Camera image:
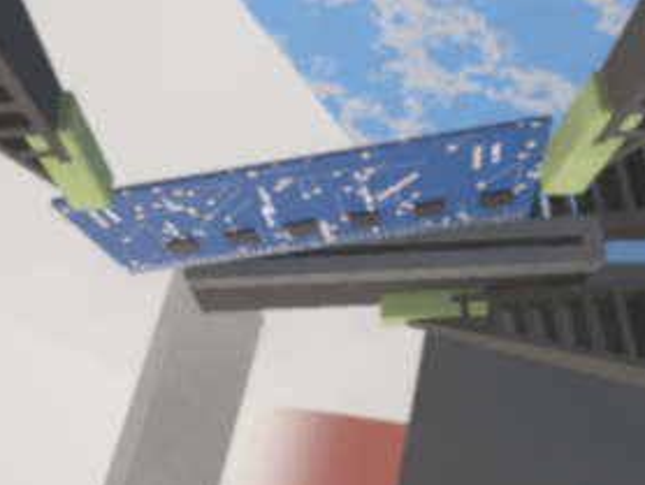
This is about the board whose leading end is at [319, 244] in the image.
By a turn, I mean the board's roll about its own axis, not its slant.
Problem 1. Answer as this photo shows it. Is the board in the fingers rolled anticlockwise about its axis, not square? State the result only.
yes
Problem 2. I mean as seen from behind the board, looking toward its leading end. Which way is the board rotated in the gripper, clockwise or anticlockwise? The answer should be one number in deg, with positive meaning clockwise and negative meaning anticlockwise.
-2
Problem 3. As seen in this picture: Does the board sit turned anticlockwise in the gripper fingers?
yes
